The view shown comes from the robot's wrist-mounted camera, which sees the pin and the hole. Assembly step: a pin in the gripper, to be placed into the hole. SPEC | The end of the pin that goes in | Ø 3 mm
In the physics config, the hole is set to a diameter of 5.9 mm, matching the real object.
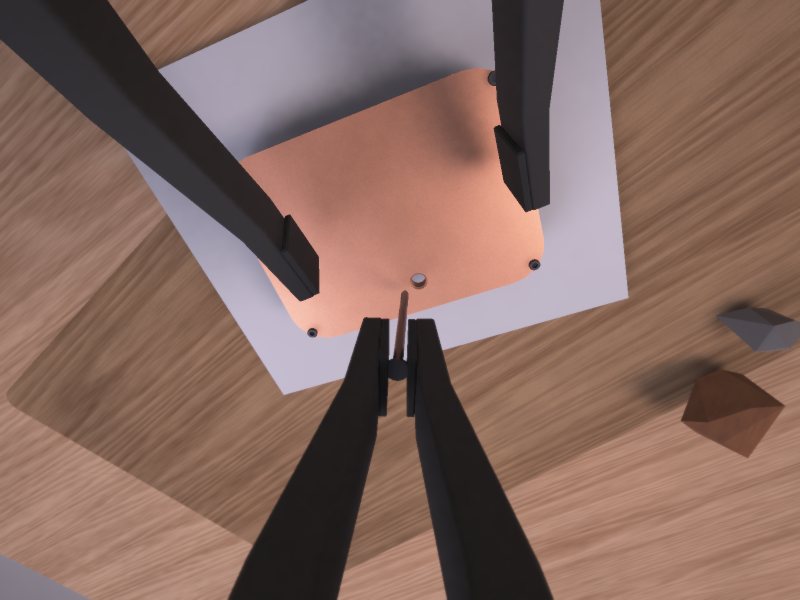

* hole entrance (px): (418, 281)
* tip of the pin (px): (405, 290)
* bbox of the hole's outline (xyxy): [411, 274, 425, 287]
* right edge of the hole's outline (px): (425, 281)
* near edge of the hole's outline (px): (418, 274)
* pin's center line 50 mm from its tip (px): (398, 352)
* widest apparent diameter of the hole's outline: 14 px
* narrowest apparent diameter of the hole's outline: 13 px
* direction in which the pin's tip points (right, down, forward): [0.05, -0.38, 0.92]
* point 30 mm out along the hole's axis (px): (421, 319)
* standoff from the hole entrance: 1.7 mm
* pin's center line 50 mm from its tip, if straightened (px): (405, 367)
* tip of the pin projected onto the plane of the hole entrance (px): (405, 288)
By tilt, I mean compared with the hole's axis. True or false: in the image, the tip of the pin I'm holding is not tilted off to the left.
True
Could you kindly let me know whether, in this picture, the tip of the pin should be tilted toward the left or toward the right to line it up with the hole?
The tip should be tilted toward the left.
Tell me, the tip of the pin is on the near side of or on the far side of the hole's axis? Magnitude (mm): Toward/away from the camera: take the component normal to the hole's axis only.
far side, 3.0 mm
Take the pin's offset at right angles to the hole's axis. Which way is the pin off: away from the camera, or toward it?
away
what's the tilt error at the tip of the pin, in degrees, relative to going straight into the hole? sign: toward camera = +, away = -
-6°
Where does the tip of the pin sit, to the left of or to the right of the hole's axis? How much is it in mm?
left, 5.6 mm
